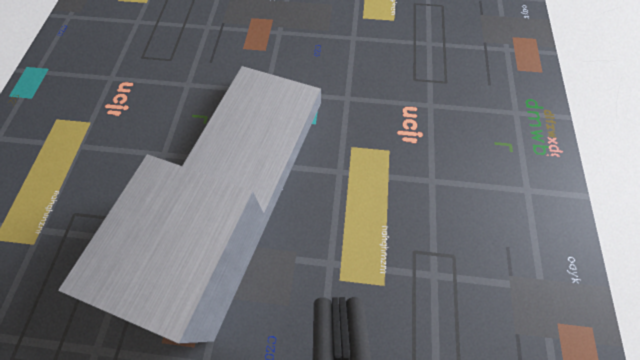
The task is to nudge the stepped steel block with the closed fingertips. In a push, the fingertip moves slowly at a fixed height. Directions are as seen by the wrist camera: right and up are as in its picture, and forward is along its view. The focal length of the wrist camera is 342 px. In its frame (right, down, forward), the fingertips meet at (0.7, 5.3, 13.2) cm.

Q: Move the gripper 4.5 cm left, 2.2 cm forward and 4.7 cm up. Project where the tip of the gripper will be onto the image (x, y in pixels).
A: (235, 192)

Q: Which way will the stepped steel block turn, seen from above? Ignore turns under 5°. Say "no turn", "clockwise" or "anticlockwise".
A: anticlockwise

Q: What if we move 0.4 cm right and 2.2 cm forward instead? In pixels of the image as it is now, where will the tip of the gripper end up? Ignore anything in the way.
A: (344, 298)

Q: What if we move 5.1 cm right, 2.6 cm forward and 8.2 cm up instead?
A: (445, 117)

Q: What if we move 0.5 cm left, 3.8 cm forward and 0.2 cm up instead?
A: (324, 283)

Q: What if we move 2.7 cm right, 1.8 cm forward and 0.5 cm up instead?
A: (396, 289)

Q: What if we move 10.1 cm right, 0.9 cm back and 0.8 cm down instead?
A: (621, 351)
